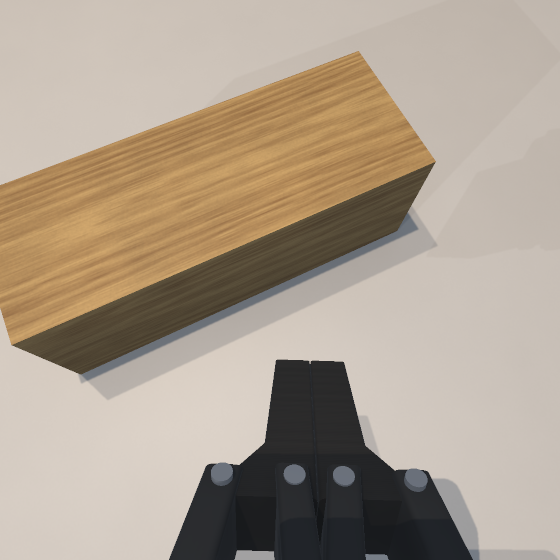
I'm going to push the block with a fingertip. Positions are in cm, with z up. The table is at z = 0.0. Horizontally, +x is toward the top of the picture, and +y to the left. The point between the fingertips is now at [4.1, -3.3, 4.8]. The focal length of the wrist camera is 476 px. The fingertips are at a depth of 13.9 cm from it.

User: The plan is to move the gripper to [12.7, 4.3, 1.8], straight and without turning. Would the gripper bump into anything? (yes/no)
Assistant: yes

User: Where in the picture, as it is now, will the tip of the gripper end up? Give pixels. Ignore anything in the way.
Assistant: [112, 185]

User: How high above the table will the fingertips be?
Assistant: 1.8 cm

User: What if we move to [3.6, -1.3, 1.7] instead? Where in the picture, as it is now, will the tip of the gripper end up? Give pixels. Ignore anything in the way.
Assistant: [244, 415]

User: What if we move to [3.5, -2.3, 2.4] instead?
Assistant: [273, 416]

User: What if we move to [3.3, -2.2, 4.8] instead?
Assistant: [270, 417]

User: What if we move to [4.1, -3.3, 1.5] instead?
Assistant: [301, 399]
